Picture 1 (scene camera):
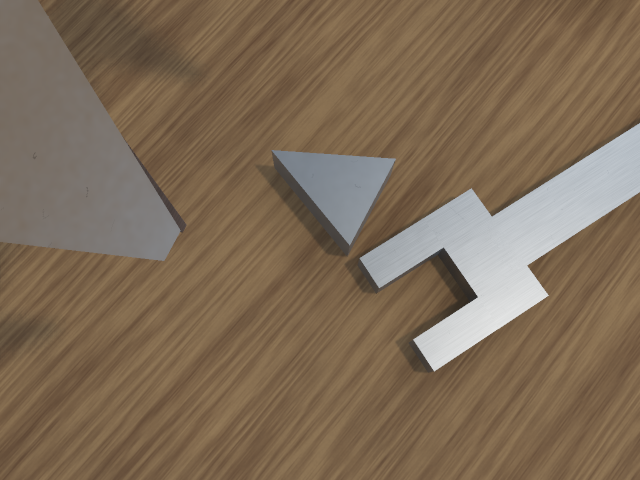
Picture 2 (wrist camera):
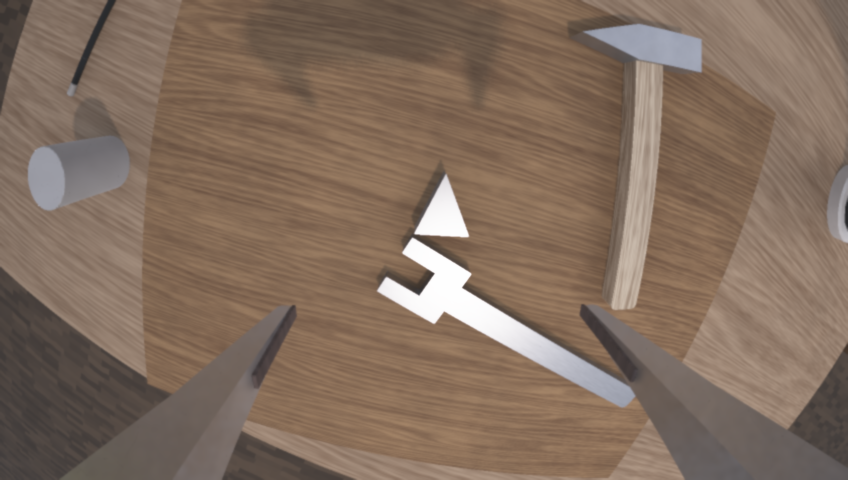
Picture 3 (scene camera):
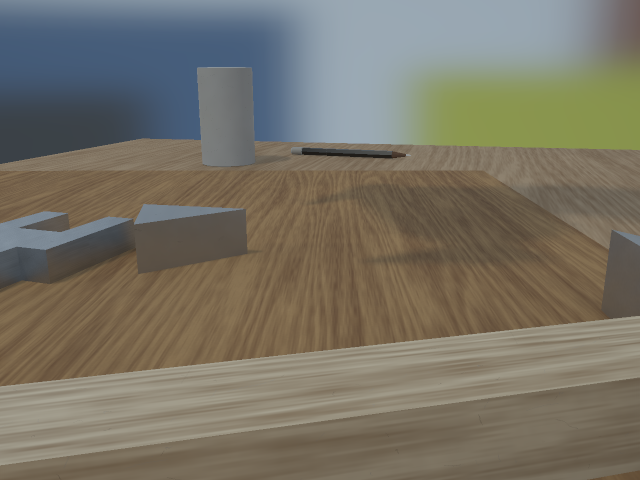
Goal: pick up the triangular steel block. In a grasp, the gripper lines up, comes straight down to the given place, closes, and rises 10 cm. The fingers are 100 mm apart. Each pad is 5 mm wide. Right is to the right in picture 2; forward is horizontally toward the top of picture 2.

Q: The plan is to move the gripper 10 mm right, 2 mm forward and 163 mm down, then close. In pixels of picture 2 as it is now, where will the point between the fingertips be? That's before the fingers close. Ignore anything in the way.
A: (441, 205)

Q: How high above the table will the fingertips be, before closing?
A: 5 mm

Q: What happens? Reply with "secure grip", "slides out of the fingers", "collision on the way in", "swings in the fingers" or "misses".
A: secure grip

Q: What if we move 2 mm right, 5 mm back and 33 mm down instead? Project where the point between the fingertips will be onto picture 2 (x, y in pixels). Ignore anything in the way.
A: (441, 287)

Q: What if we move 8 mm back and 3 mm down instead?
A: (440, 328)

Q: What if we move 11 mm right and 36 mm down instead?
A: (460, 273)

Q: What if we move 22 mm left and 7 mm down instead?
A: (378, 304)
